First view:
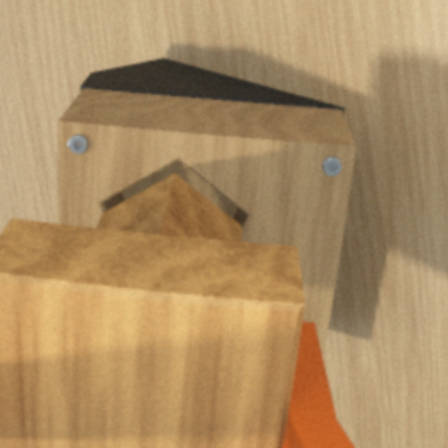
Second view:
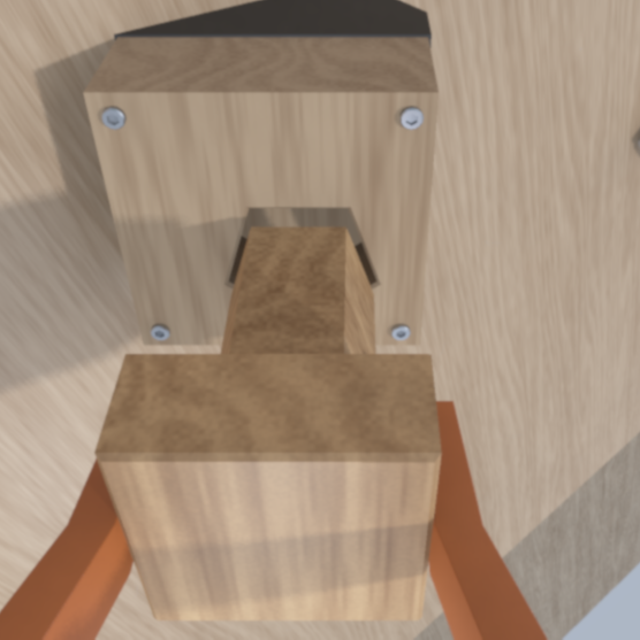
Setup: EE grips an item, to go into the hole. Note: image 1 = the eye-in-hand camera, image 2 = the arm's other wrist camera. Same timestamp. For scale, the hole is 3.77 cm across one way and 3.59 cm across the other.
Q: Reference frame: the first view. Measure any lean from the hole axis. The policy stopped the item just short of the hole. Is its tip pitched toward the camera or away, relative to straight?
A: Its tip is pitched away from the camera.

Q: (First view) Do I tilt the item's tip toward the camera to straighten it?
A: Yes.

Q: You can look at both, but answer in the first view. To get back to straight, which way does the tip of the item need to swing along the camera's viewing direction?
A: Toward the camera
